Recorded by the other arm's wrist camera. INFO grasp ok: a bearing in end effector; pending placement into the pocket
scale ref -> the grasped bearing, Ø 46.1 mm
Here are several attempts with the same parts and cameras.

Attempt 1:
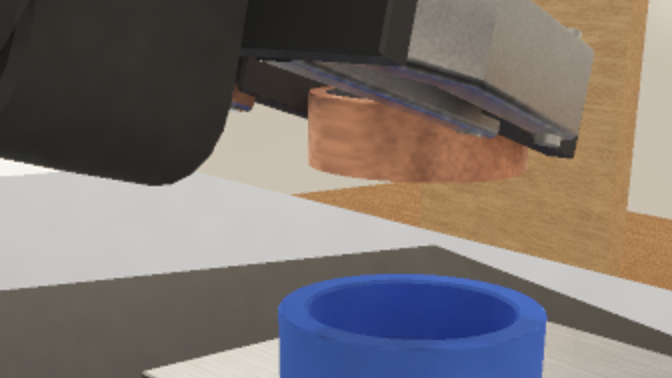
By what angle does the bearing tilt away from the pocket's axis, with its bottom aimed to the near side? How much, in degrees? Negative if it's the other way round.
0
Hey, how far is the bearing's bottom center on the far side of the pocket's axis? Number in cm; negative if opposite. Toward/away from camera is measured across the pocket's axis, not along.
0.00
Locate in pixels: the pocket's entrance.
(412, 306)
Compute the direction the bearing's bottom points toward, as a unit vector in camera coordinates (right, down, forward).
[-0.03, 0.94, 0.34]

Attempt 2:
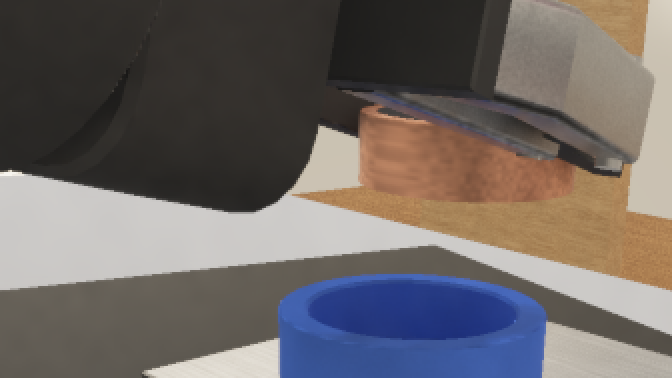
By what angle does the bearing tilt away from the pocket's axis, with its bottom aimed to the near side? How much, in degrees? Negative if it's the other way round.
0
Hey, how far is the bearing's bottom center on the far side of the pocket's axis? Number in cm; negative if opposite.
0.23
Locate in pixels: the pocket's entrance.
(412, 306)
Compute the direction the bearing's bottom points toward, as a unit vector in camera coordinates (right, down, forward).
[-0.03, 0.94, 0.35]

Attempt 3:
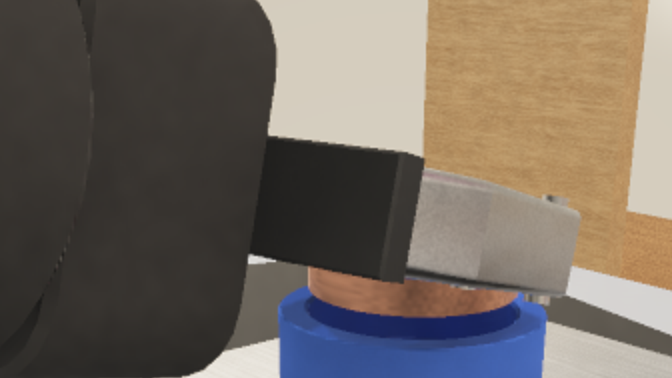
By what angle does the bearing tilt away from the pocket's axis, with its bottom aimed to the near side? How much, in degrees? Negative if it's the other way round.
0
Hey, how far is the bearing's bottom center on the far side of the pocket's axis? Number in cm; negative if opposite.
0.00
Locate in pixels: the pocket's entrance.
(412, 306)
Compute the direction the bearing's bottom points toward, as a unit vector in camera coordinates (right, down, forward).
[-0.03, 0.94, 0.34]

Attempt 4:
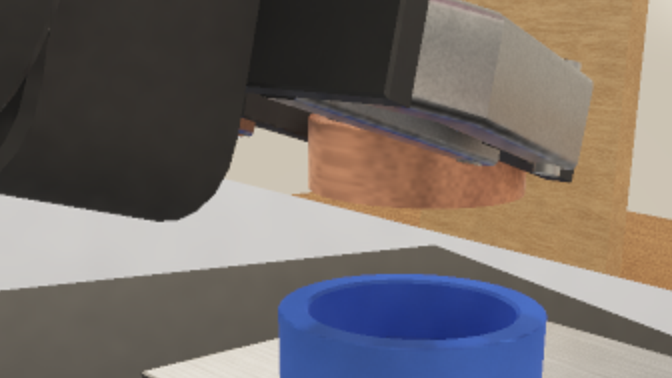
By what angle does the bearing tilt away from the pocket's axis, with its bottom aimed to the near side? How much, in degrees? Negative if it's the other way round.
0
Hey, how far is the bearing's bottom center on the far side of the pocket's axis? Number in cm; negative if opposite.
0.00
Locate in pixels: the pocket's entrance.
(412, 306)
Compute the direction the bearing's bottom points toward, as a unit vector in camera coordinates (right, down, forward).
[-0.03, 0.94, 0.34]

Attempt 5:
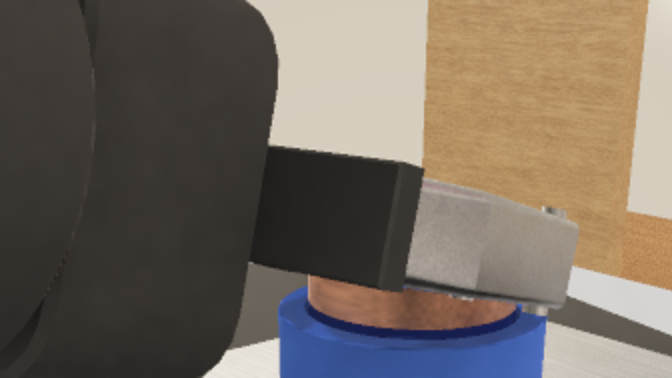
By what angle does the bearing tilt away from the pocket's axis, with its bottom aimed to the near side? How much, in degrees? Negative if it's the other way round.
0
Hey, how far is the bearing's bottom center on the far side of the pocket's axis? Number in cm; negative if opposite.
0.01
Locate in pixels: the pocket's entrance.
(412, 306)
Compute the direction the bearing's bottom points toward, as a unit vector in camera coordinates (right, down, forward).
[-0.03, 0.94, 0.34]

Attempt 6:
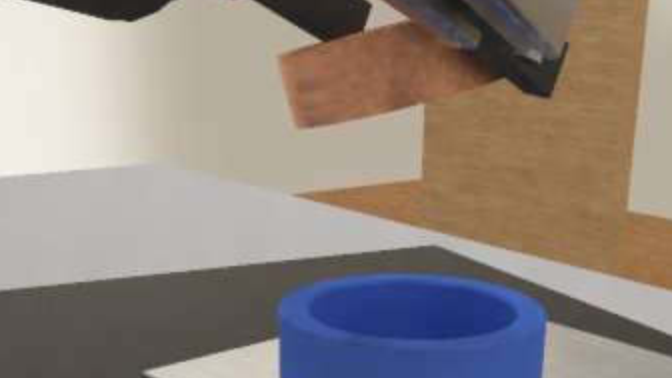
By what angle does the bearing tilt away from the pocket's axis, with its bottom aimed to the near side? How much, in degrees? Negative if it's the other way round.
0
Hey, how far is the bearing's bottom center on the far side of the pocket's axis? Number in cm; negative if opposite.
-0.27
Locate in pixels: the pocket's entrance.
(412, 306)
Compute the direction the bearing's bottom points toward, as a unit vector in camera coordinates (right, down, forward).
[0.24, 0.92, 0.32]

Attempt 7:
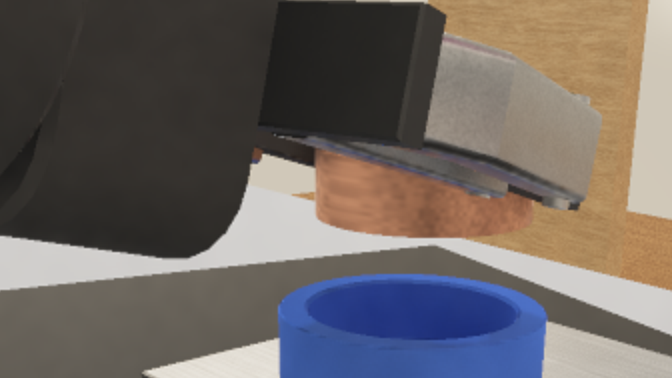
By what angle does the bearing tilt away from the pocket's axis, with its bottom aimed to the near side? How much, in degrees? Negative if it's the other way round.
0
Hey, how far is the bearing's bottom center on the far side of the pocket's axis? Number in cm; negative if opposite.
-0.19
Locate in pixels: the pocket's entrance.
(412, 306)
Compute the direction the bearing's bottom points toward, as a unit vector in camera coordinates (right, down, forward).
[-0.02, 0.94, 0.34]

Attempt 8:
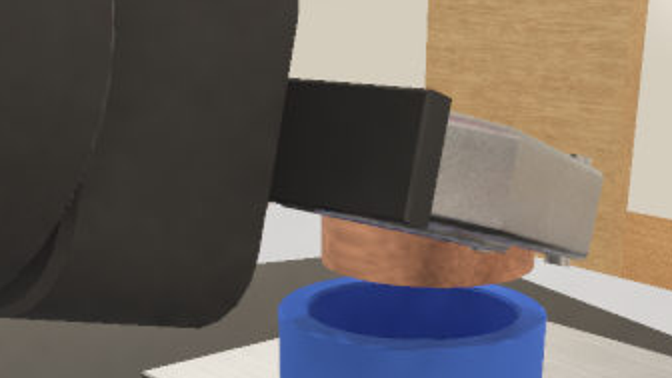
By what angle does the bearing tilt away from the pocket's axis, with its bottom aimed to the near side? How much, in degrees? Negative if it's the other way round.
0
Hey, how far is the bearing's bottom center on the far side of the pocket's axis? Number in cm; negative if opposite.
-0.16
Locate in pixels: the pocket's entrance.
(412, 306)
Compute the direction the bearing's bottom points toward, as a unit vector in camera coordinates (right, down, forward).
[-0.03, 0.94, 0.34]
